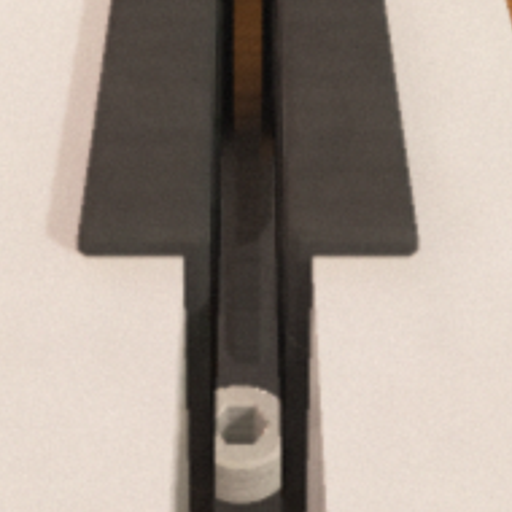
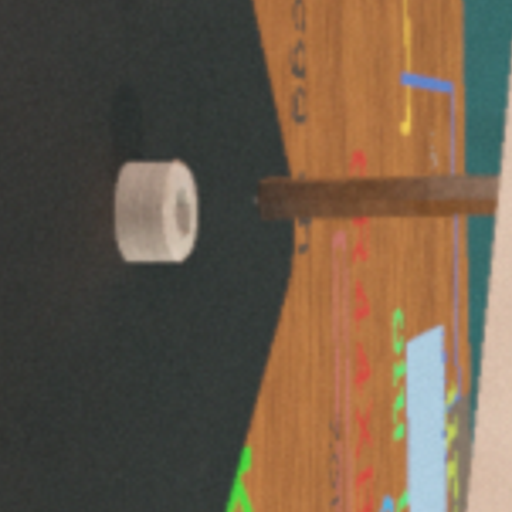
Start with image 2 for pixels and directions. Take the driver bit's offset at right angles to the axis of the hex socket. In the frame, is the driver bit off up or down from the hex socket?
up
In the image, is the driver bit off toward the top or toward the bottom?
Top
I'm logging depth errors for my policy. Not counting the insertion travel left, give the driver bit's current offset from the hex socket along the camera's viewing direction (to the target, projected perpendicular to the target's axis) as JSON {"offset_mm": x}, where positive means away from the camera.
{"offset_mm": 2}
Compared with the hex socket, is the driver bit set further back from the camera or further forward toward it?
Further back
